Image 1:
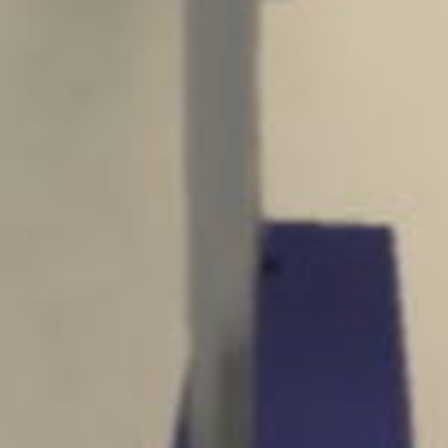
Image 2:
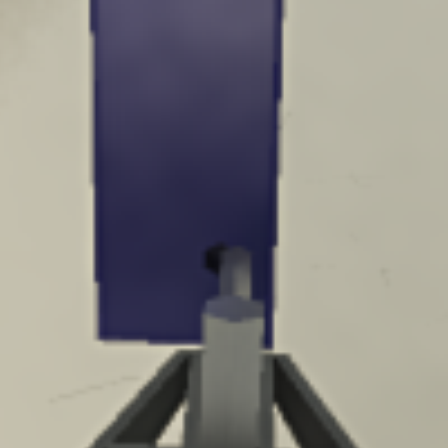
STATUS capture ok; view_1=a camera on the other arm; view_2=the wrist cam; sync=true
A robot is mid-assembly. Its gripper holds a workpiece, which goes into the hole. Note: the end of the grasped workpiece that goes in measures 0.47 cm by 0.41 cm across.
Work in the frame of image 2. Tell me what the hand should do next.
Shift the workpiece 2.1 mm to the left. Then guide it straight in.
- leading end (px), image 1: (246, 263)
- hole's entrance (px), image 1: (263, 265)
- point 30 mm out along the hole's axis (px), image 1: (269, 43)
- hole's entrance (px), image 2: (220, 259)
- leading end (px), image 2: (236, 260)
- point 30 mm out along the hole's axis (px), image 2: (204, 359)
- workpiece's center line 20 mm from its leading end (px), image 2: (233, 322)
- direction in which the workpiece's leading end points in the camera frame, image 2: [0.03, -0.26, 0.96]
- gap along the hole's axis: 0.2 mm
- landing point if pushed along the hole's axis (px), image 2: (236, 259)
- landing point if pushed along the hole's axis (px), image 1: (246, 264)

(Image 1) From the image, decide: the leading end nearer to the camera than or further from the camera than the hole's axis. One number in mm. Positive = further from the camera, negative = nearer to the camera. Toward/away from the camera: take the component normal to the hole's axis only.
0.0
